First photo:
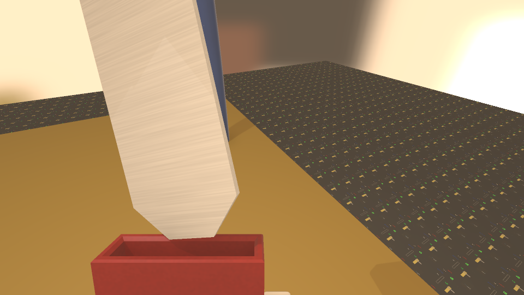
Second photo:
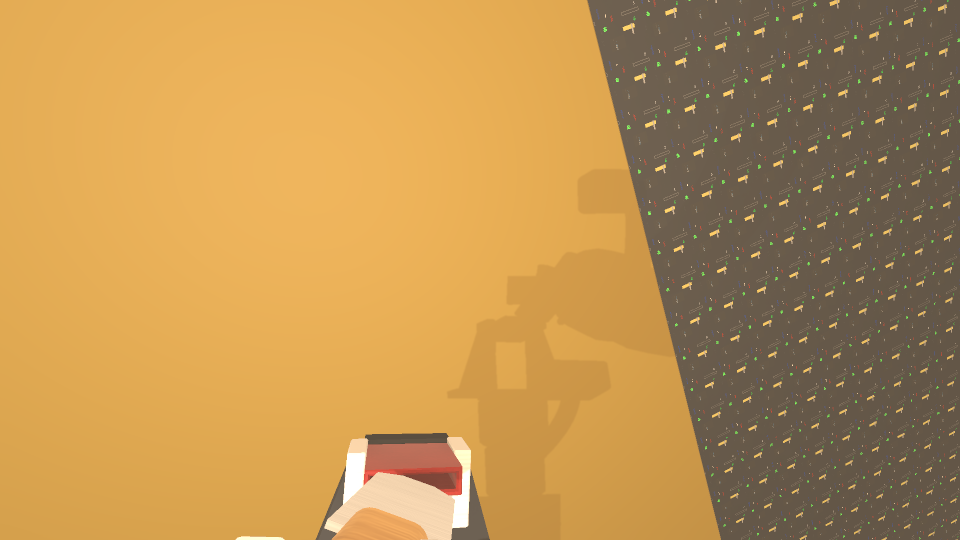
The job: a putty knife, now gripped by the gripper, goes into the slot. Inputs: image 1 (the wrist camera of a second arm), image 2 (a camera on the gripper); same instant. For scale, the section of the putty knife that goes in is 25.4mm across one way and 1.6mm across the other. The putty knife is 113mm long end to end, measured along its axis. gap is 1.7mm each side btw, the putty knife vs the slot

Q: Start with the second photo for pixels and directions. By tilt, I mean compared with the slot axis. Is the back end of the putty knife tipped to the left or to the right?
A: left
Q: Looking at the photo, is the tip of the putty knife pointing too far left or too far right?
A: It's pointing too far right.
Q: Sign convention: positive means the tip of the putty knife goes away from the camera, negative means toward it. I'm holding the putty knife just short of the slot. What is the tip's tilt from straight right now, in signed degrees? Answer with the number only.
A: 10
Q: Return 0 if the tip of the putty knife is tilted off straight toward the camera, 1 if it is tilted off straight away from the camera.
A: 1
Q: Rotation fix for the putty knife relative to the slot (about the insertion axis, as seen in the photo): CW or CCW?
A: CCW
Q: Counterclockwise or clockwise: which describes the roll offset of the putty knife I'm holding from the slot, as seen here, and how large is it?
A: Clockwise, 16°.
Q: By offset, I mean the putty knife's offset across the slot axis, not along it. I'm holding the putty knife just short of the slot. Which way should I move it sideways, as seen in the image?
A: Left.
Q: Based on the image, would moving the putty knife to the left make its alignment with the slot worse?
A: No
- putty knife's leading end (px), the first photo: x=191, y=237
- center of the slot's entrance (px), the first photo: x=185, y=245
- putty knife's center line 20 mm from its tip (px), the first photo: x=169, y=144
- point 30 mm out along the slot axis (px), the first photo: x=175, y=98
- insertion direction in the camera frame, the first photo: [0.00, 0.99, 0.17]
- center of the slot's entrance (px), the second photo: x=414, y=483
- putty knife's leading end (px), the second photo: x=418, y=482
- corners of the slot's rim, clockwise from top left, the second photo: x=370, y=476, x=457, y=473, x=456, y=489, x=368, y=493
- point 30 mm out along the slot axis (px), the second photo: x=423, y=523
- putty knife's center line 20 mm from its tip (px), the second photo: x=410, y=498
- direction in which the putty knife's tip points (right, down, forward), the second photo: [-0.01, 0.31, 0.95]
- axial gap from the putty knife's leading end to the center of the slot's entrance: 1 mm
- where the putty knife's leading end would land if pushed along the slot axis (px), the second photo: x=417, y=480
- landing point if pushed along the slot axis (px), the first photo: x=192, y=243
